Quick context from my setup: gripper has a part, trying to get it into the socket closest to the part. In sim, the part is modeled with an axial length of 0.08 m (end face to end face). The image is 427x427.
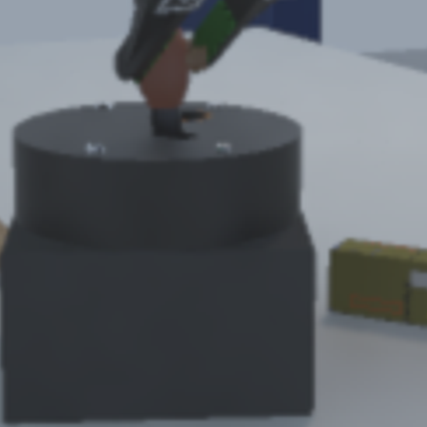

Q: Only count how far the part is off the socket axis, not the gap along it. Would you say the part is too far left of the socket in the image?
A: Yes

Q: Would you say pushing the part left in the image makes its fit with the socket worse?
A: Yes

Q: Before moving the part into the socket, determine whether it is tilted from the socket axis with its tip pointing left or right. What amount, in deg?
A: Right, 4°

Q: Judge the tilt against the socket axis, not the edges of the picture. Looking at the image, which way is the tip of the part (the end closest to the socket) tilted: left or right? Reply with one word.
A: right
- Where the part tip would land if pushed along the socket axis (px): (167, 137)
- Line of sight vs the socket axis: 78°
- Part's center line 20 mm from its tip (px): (162, 72)
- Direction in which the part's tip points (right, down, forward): [0.07, 0.99, 0.09]

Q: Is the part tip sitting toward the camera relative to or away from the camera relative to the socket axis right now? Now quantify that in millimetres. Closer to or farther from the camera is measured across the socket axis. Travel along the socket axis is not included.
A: Hard to tell from this view: somewhere between 9.0 mm toward and 13.0 mm away. A closer look or another angle would help.
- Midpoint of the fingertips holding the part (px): (159, 67)
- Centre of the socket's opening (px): (182, 135)
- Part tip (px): (167, 135)
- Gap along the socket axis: 0.7 mm
